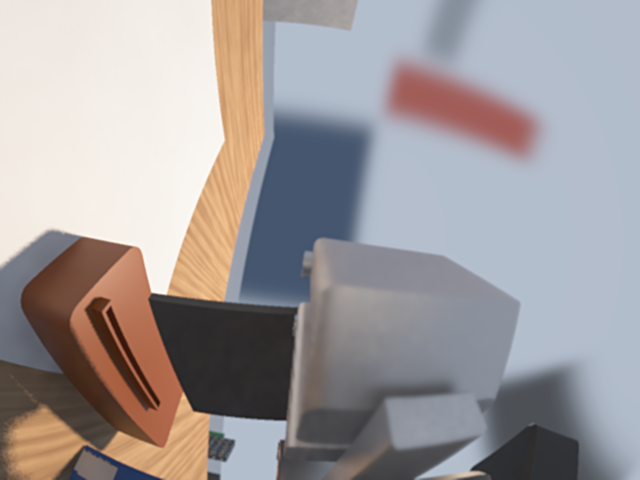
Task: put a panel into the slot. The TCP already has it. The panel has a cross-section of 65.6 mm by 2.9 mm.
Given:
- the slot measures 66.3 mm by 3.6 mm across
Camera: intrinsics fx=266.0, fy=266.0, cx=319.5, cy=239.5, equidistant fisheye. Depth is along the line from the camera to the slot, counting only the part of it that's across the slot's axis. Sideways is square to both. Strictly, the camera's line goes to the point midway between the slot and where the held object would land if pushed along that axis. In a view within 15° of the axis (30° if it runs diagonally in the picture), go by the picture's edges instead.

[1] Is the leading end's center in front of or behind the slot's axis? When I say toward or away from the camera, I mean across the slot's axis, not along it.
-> In front

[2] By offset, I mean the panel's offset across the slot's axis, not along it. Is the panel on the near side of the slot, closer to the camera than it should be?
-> Yes

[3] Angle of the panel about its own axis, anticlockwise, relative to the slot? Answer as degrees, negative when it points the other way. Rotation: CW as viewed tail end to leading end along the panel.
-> -1

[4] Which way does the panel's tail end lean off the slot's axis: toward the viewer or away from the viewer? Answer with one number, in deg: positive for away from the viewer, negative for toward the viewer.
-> 1

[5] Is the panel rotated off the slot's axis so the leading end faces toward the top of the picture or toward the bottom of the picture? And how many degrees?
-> Down, 4°

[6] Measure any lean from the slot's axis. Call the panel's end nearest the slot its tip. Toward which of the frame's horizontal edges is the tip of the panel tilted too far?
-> Toward the bottom edge

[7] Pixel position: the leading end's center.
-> (174, 367)

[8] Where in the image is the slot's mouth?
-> (137, 368)

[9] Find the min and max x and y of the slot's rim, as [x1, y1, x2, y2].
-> [105, 304, 160, 408]

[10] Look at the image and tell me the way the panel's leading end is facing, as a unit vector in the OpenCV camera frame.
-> [-0.99, -0.08, -0.14]

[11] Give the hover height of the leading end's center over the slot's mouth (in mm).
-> 20 mm

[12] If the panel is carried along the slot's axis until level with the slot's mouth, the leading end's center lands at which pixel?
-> (127, 352)

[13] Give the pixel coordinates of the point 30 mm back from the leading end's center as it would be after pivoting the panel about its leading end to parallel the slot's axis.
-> (257, 384)
